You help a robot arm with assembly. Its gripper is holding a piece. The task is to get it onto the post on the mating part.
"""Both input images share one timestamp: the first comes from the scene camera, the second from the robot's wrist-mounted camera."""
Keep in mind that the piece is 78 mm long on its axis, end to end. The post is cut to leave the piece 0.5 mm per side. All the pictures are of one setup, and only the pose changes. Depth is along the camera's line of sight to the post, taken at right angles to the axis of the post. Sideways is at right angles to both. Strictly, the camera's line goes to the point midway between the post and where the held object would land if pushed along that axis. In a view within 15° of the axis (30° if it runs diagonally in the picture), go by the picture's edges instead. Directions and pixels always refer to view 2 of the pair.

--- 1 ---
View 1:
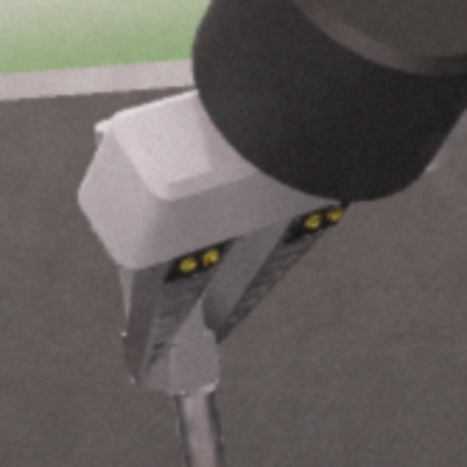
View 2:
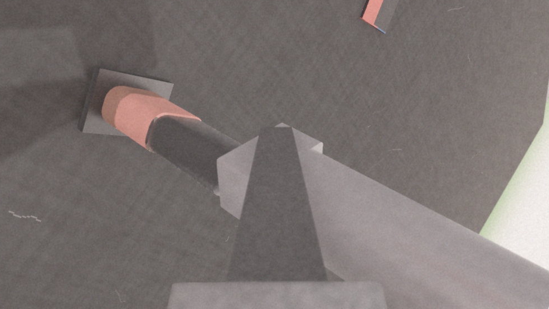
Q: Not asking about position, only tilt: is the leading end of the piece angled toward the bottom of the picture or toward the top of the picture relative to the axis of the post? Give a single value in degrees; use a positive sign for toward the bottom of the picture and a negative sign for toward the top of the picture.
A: -0.2
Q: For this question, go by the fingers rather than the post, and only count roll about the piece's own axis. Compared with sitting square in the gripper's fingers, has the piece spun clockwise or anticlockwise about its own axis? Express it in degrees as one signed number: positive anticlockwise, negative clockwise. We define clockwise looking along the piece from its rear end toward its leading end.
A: 0.0
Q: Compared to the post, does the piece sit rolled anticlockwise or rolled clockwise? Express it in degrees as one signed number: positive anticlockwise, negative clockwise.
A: 29.9
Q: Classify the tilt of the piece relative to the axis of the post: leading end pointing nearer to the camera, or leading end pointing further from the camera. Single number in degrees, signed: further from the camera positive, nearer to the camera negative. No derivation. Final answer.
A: -0.3

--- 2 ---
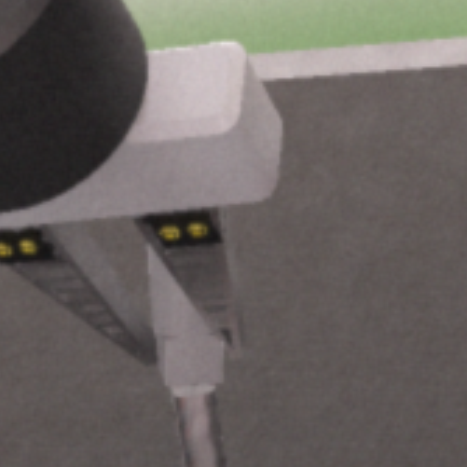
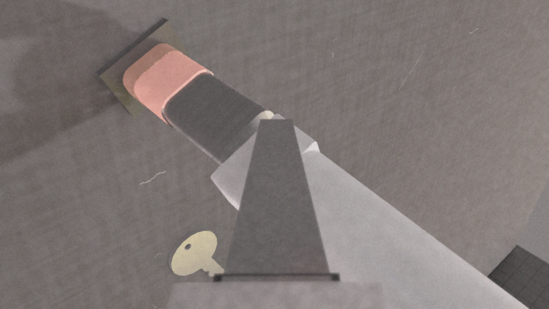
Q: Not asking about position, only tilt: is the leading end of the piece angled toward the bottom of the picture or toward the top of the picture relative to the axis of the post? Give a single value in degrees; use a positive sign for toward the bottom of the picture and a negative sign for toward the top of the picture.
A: -2.9
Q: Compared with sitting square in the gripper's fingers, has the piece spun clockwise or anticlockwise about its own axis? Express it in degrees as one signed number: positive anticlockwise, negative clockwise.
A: 26.0
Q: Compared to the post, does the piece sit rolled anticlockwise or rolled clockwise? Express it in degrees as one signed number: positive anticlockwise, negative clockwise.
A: 1.6
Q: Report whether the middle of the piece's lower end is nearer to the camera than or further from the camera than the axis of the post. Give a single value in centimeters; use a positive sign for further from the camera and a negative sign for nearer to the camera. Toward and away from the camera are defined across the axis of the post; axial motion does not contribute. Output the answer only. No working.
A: -0.13
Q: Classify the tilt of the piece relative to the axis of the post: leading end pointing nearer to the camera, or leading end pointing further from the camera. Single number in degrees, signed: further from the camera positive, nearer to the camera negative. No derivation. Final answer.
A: -5.6

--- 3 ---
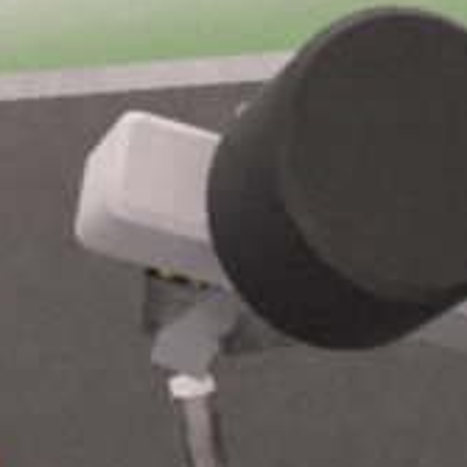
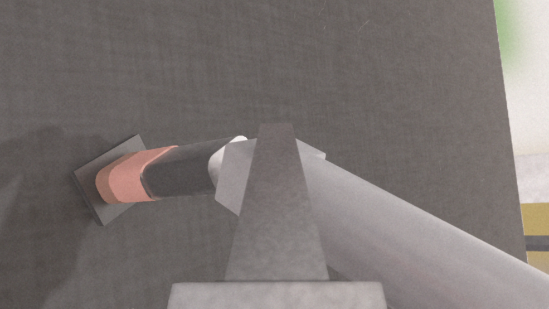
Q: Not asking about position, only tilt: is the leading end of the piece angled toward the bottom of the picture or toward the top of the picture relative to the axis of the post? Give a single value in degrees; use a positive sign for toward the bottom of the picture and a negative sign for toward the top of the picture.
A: -29.3
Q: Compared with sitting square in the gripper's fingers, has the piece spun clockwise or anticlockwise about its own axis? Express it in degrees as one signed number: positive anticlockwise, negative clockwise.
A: -18.9
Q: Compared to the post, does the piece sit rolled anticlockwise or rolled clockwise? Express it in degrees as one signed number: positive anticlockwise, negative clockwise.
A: -18.9
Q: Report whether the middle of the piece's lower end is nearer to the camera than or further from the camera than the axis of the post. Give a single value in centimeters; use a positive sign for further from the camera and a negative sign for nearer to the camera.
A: -0.36
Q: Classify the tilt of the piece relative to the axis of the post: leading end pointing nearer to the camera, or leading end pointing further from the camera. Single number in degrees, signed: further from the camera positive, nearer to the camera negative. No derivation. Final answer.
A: 2.0

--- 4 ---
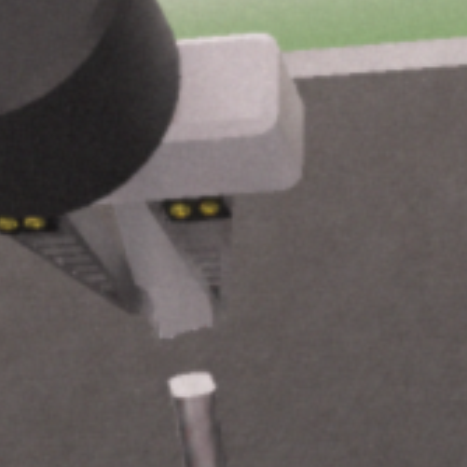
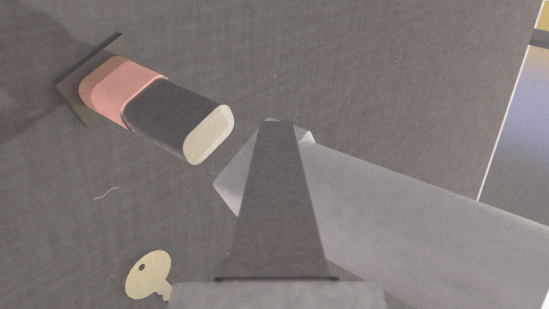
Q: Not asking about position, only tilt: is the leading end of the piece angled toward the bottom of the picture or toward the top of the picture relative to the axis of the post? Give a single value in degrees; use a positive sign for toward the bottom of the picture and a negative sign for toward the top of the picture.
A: 2.9
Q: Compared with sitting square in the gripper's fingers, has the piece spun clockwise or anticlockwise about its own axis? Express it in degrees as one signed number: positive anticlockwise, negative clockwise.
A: 23.0
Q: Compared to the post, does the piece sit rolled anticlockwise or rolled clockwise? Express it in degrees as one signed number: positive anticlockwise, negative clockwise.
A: 4.4
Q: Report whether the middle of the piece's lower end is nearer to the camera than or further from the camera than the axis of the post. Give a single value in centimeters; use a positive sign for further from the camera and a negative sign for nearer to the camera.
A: -0.15
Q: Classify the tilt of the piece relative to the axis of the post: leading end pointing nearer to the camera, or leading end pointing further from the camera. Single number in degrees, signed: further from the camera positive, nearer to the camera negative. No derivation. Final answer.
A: 4.7

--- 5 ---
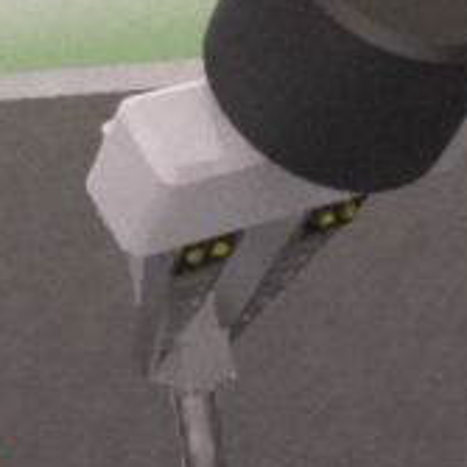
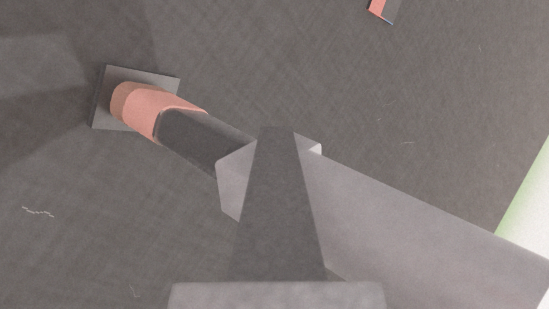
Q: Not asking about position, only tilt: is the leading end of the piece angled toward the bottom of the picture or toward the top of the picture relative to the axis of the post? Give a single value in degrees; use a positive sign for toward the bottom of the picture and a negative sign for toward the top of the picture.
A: 1.0
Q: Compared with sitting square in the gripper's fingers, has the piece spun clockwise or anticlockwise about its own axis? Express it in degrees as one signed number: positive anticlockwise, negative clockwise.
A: 0.1
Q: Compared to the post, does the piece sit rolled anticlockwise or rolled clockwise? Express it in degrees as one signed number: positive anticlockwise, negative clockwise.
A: 28.4
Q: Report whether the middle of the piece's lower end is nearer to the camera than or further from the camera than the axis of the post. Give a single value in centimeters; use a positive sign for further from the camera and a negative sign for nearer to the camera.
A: -0.03
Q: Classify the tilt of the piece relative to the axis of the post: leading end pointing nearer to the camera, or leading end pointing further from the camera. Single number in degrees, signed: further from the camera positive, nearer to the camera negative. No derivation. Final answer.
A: 2.7

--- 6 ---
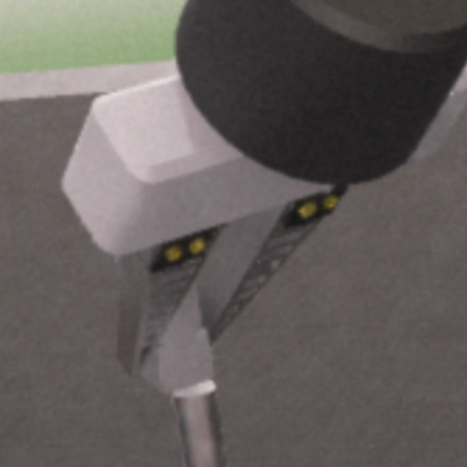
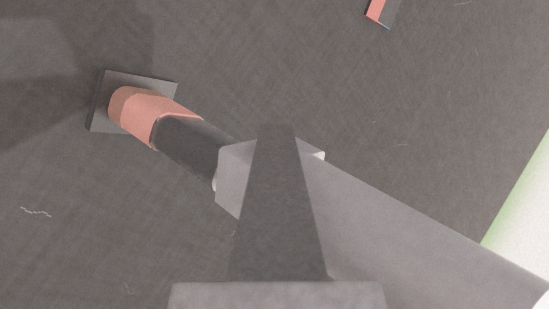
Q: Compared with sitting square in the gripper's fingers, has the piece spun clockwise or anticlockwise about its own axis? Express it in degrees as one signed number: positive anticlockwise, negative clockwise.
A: -13.0
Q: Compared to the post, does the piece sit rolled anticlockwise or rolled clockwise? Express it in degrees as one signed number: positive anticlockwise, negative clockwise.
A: 15.5
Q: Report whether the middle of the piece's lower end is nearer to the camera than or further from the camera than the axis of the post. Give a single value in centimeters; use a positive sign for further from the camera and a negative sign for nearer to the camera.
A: -0.34
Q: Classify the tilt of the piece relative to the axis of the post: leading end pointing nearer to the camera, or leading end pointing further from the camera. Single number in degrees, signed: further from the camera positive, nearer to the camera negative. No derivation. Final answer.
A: 5.5
